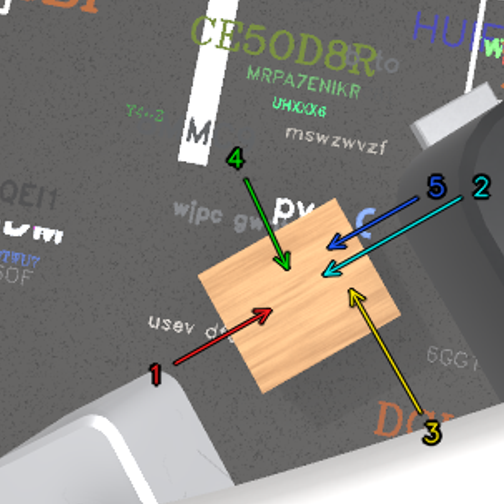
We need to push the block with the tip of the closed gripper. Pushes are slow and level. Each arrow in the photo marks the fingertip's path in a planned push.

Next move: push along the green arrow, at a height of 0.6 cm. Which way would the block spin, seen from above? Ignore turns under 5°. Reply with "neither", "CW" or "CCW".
neither
